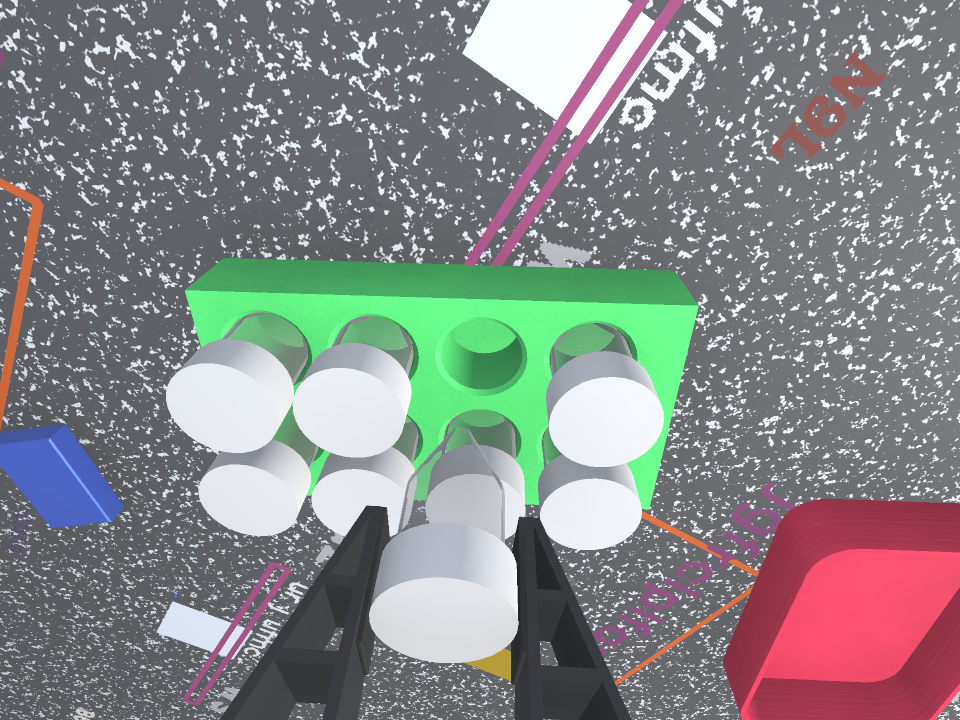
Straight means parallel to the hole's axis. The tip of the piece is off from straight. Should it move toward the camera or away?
away

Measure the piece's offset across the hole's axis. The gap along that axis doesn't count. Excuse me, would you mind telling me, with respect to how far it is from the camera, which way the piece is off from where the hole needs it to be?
Too far from the camera

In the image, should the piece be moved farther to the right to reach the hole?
Yes

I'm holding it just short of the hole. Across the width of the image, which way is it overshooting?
To the left.
